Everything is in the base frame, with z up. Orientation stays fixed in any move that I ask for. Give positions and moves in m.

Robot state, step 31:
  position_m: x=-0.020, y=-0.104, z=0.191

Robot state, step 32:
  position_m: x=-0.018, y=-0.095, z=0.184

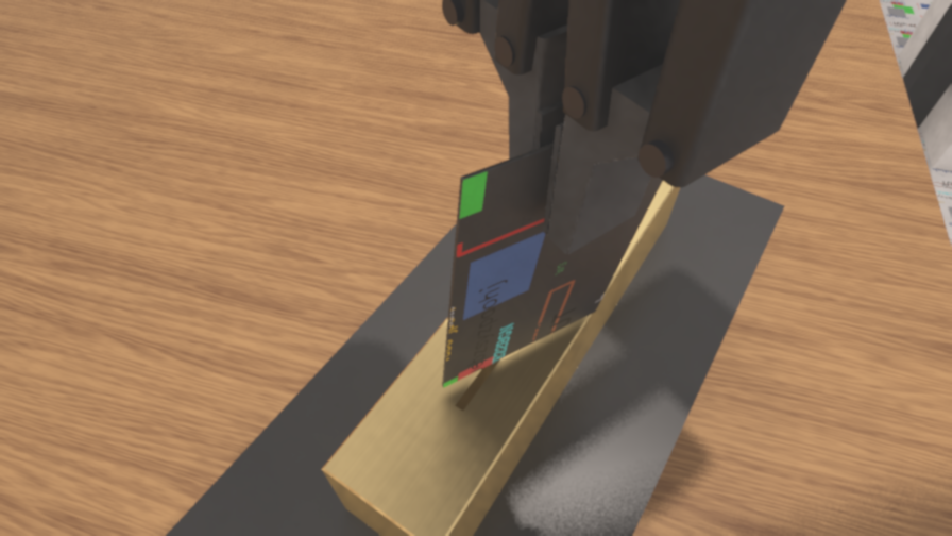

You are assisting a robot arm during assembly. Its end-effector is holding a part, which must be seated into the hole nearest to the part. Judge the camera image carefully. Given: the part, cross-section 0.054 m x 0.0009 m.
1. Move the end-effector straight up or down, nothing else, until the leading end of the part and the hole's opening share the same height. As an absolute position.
x=-0.018, y=-0.095, z=0.182
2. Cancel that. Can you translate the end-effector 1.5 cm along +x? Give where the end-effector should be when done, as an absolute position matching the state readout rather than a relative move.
x=-0.003, y=-0.095, z=0.184
